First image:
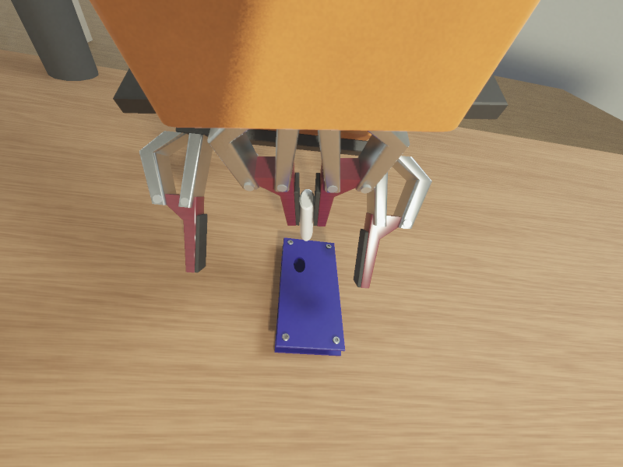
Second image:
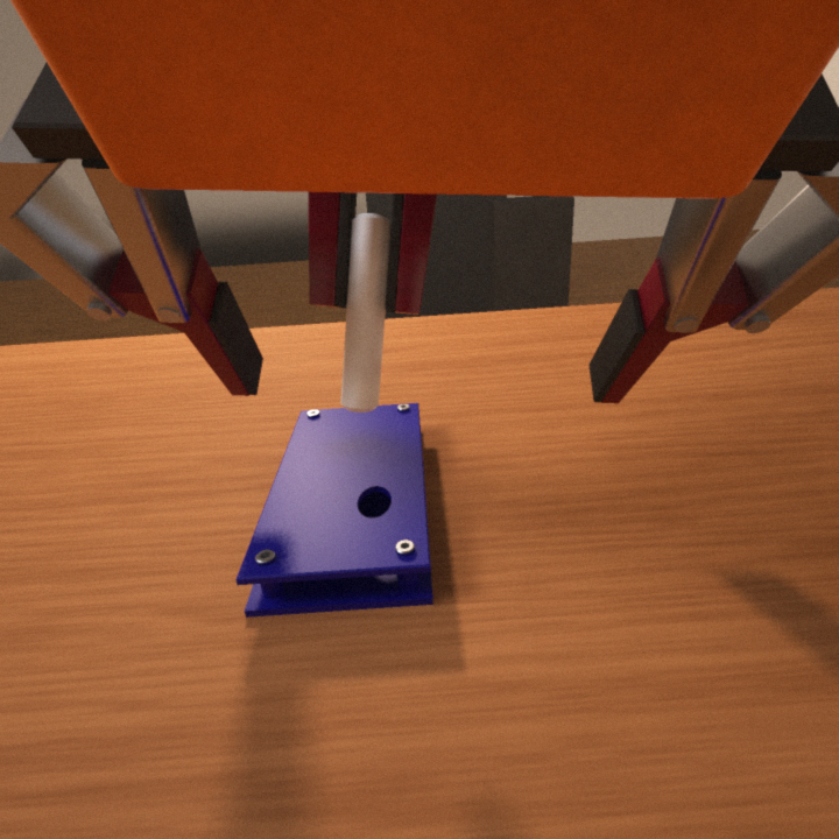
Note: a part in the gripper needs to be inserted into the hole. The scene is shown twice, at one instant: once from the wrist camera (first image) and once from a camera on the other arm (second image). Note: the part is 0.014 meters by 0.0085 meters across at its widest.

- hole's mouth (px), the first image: [299, 264]
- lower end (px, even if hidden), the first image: [306, 232]
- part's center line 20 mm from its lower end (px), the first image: [306, 217]
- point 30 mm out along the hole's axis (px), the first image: [306, 238]
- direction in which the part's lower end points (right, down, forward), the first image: [0.00, 0.44, 0.90]
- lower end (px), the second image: [359, 408]
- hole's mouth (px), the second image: [374, 501]
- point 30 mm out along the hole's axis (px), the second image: [362, 395]
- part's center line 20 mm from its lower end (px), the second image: [365, 318]
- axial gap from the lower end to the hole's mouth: 2.97 cm
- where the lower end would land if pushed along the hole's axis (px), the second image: [372, 515]
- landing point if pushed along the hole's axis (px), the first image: [299, 257]
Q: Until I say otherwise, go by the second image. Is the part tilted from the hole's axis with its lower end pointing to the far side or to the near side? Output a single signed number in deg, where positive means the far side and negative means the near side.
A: -15
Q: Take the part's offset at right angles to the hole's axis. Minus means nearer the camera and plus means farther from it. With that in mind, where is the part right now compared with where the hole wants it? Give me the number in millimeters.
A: -6.2 mm
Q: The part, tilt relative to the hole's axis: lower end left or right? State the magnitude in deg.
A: left, 10°
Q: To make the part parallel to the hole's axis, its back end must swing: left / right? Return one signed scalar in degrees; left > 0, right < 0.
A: 10
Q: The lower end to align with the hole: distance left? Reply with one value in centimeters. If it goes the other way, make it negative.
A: -0.09
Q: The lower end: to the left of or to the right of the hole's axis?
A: left
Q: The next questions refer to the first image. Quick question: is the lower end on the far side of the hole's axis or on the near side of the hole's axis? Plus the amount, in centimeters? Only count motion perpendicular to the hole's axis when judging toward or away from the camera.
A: far side, 0.62 cm
